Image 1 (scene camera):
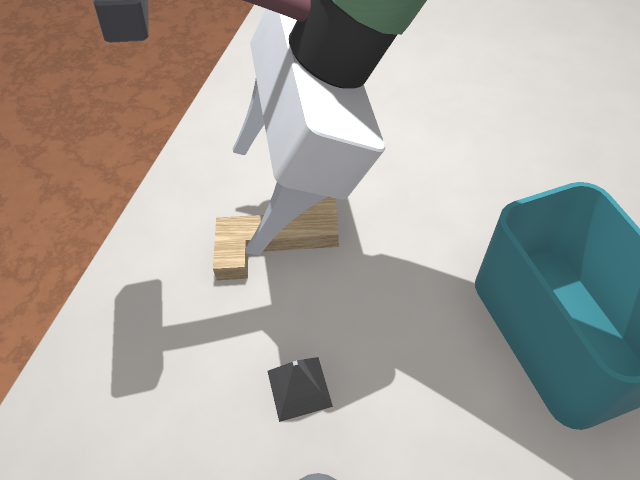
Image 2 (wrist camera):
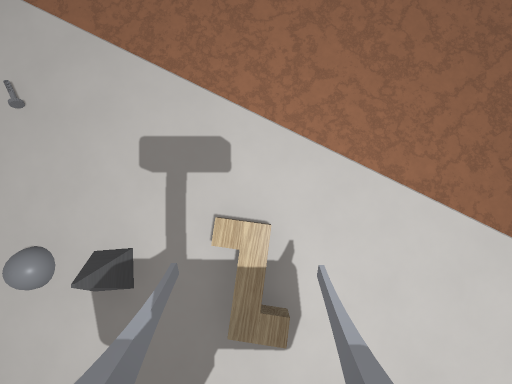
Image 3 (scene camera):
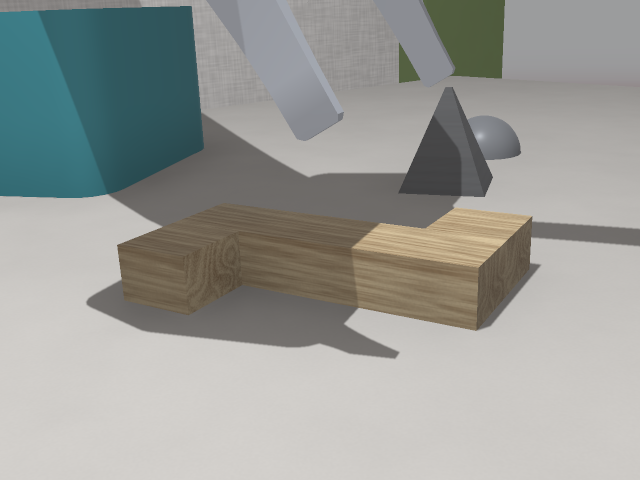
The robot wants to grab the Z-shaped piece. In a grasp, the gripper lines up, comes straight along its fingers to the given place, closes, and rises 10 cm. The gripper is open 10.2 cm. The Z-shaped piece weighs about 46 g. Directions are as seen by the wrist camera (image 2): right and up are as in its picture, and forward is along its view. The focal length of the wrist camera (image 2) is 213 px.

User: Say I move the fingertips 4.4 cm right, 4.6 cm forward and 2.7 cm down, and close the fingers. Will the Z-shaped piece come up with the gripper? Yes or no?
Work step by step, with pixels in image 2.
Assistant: Open fingertips: [241, 279] and [350, 281]
Their height above the table: 1.1 cm
Way in: a finger hits the Z-shaped piece at [240, 292].
Answer: No

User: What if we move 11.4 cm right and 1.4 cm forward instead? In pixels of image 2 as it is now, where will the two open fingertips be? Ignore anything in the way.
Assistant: [326, 261] and [456, 263]

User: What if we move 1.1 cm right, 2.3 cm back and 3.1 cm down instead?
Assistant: [181, 329] and [345, 333]

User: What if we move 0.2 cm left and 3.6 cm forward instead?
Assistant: [190, 253] and [304, 255]

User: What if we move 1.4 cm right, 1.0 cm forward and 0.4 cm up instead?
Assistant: [201, 257] and [332, 259]
